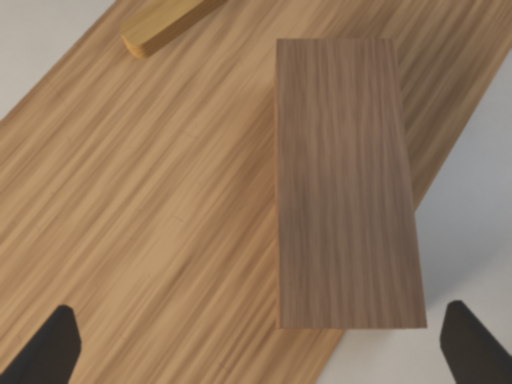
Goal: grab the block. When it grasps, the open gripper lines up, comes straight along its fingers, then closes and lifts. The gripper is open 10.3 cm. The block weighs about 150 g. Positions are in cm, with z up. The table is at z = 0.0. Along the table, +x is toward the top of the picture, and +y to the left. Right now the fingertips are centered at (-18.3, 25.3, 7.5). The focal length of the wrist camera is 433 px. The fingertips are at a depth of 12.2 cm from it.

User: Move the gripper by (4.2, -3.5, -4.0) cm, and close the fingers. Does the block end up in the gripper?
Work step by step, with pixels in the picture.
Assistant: Open fingertips: (219, 218) and (478, 214)
Their height above the table: 3.5 cm
Way in: clear.
The fingers overlap it by 1.0 cm from their tips.
Width at the pads: 5.3 cm
Once gripped, the pads press on it head-on.
Weight: about 150 g
Center of mass: (336, 182)
The pads can hold that.
Answer: Yes
